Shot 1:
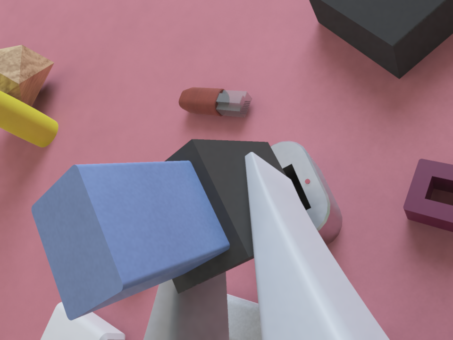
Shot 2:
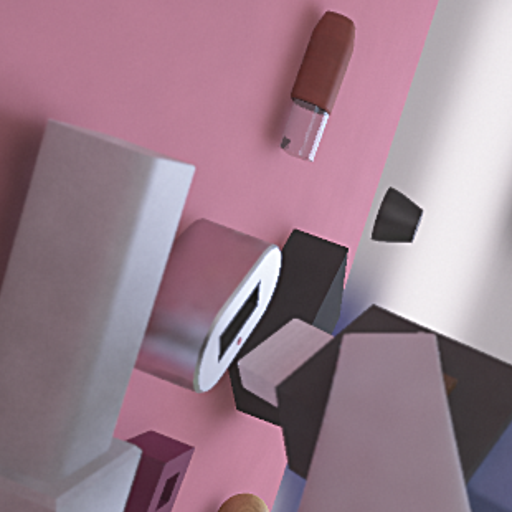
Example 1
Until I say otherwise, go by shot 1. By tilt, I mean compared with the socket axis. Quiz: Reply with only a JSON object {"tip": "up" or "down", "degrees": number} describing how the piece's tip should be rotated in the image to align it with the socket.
{"tip": "down", "degrees": 23}
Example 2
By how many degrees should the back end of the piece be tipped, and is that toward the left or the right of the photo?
8°, toward the right.
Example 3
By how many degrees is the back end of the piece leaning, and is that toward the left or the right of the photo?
8°, toward the left.
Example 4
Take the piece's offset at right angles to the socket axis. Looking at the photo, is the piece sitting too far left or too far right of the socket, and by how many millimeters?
Too far right, 1.3 mm
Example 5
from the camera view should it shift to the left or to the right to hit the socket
to the left
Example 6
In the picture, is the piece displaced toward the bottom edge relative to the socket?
Yes
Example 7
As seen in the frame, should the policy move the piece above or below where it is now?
Above
